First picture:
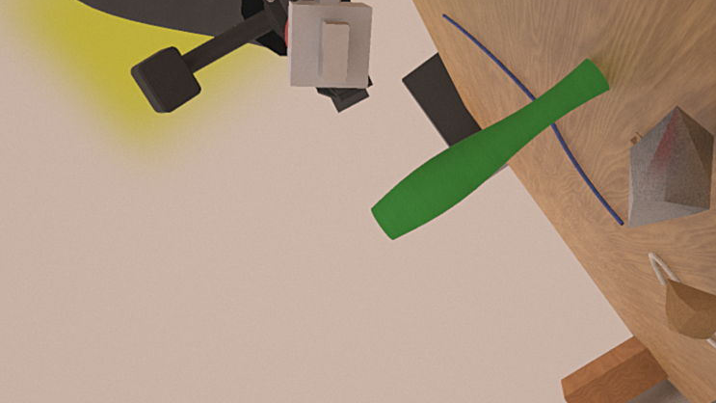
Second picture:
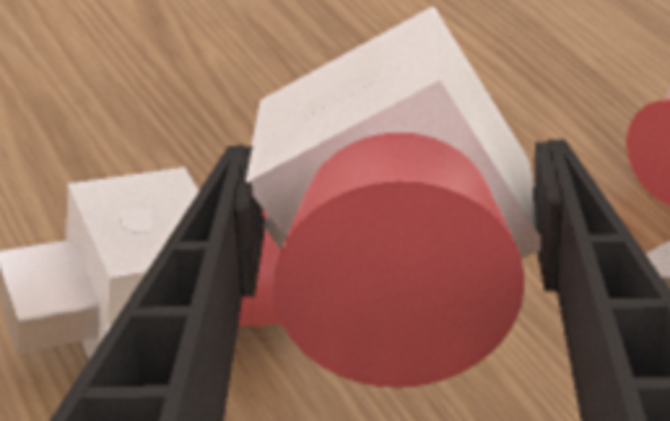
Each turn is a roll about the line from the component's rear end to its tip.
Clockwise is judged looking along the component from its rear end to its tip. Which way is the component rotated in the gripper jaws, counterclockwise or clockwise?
Counterclockwise
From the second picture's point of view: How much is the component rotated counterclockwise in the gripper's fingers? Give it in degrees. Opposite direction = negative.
30
